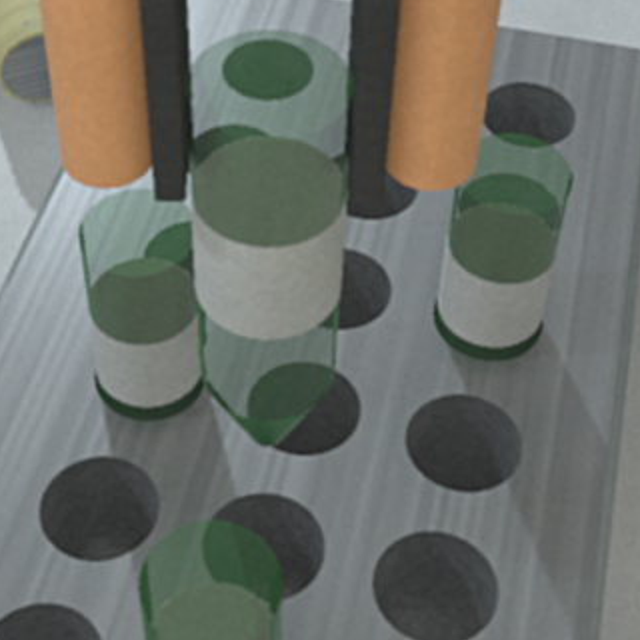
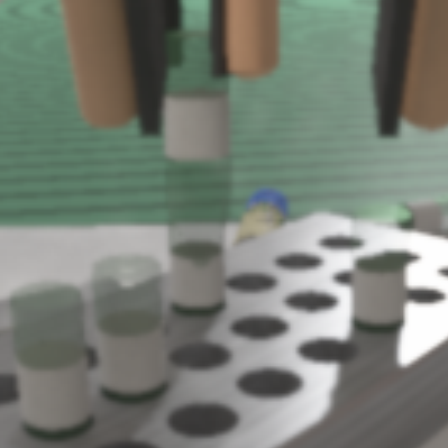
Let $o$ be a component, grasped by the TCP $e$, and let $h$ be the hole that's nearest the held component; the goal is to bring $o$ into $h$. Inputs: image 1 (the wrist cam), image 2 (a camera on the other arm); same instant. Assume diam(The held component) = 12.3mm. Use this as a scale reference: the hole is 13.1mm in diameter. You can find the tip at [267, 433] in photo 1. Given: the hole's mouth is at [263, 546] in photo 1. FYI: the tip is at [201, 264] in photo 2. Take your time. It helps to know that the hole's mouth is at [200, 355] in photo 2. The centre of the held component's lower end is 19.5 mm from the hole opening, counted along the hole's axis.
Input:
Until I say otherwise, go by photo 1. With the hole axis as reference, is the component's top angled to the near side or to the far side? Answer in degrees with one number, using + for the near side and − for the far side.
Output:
0

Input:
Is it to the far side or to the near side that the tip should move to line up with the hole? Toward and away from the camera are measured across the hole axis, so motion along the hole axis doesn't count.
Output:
near side

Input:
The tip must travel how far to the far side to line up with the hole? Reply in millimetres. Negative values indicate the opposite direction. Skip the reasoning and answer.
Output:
-1.0

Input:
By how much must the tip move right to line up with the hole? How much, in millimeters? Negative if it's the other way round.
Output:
-0.3
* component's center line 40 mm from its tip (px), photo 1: [269, 133]
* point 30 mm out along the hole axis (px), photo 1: [264, 377]
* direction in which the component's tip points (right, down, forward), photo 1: [0.01, 0.68, 0.73]
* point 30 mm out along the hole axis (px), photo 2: [195, 215]
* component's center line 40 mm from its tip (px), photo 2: [195, 61]
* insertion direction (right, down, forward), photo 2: [0.01, 0.97, 0.23]
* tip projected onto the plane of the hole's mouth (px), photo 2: [204, 354]
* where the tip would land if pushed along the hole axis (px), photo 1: [266, 537]
